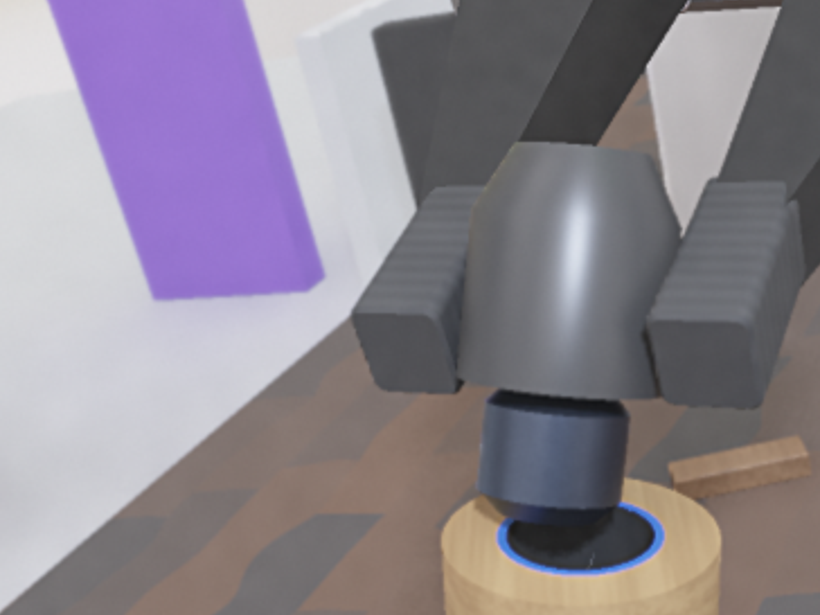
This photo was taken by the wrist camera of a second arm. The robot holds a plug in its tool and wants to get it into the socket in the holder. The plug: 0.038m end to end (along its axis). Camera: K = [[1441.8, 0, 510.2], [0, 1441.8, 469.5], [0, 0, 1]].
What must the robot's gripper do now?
Tilt the plug's back end 7° left and 16° toward the camera, pivoting on its tip. Shift the plug 0.0035 m right and 0.0014 m toward the camera. Then push it straight in.
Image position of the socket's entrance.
(580, 534)
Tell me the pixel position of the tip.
(546, 515)
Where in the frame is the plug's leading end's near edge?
(548, 524)
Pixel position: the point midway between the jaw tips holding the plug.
(547, 358)
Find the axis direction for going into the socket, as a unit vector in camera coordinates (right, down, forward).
[0.03, 0.90, 0.42]
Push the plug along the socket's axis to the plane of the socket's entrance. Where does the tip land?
(547, 529)
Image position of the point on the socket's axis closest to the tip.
(580, 520)
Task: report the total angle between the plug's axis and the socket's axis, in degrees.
18°
